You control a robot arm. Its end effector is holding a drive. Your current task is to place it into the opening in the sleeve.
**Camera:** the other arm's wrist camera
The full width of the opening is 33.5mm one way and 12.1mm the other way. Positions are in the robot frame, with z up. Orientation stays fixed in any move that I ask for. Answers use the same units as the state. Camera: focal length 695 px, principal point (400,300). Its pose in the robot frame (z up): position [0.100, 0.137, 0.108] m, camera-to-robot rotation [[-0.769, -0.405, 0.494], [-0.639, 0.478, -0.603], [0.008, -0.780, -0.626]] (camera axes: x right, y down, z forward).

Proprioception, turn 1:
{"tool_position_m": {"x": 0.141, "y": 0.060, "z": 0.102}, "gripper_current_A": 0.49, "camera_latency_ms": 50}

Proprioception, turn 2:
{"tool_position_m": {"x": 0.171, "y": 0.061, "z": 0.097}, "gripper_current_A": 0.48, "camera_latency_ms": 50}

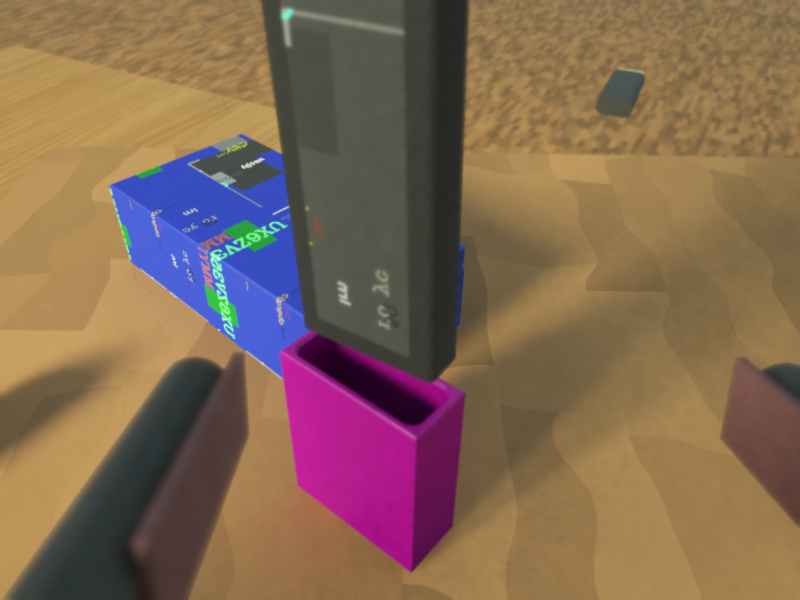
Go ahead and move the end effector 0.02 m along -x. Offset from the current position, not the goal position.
{"x": -0.020, "y": 0.000, "z": 0.000}
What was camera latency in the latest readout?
50 ms
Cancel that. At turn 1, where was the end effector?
{"x": 0.141, "y": 0.060, "z": 0.102}
